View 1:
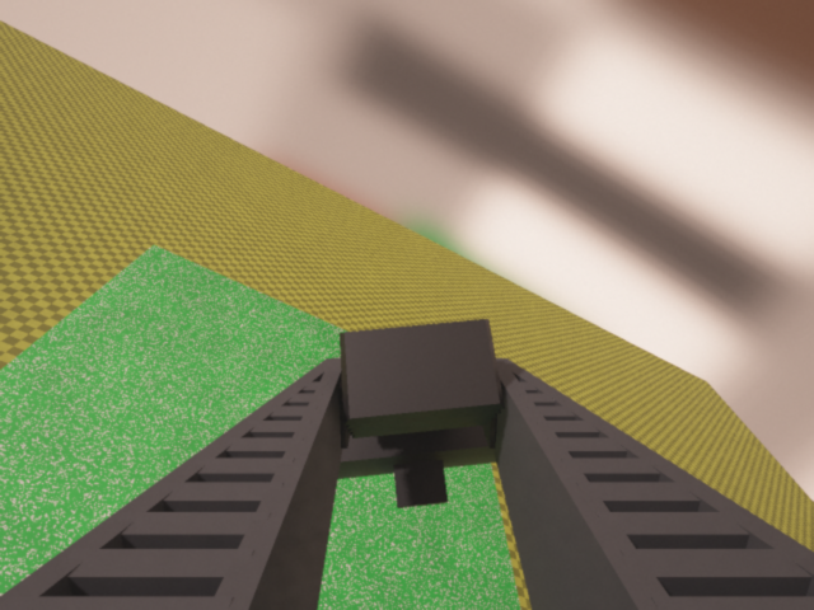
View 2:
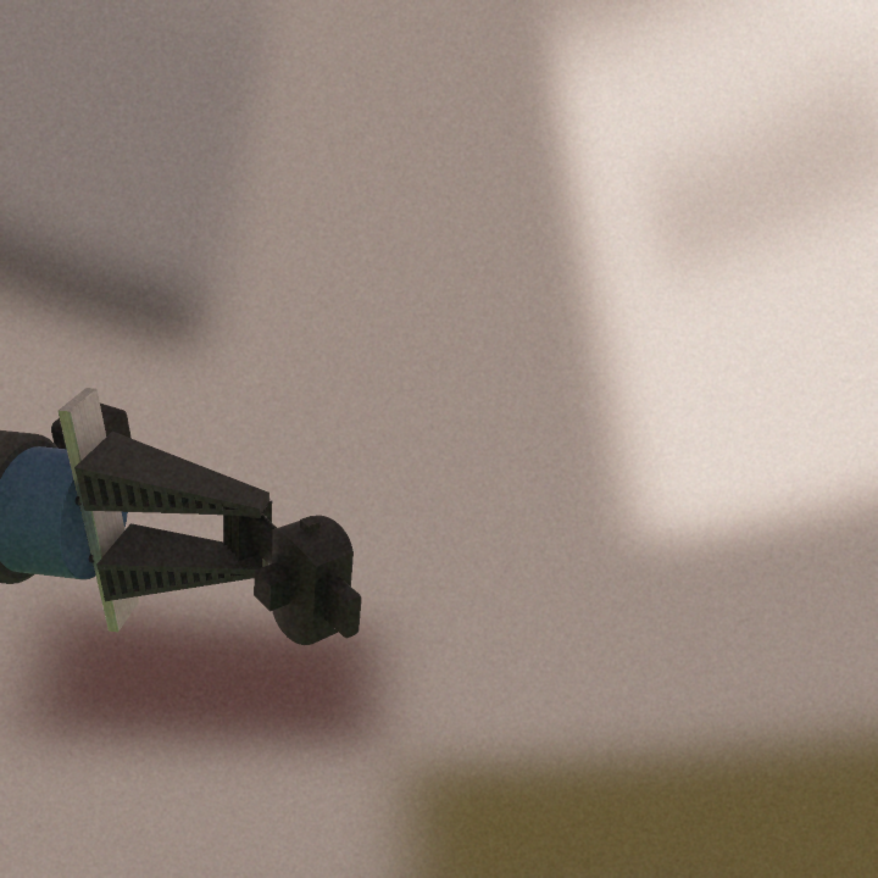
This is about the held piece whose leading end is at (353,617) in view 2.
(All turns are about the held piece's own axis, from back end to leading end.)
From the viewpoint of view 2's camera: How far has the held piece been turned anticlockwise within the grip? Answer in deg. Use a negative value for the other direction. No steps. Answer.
-6
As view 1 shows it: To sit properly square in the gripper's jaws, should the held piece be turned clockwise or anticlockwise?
Clockwise
